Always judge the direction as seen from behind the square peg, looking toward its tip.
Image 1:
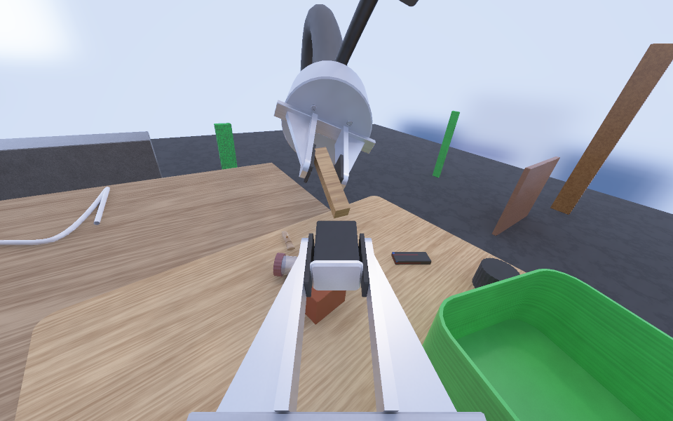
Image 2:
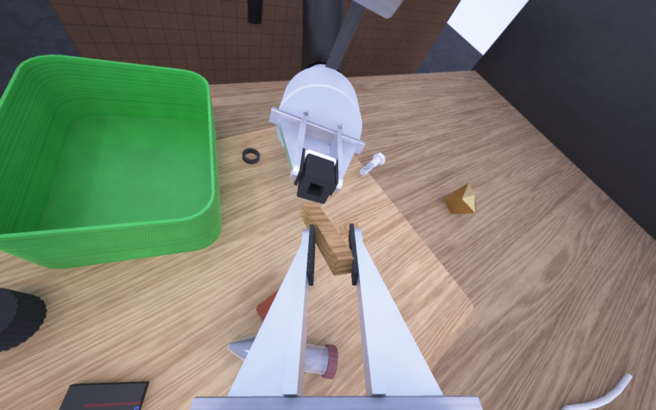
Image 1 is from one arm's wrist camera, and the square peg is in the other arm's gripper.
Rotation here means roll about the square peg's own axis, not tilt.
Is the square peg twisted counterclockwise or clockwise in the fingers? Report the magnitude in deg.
16.6° clockwise
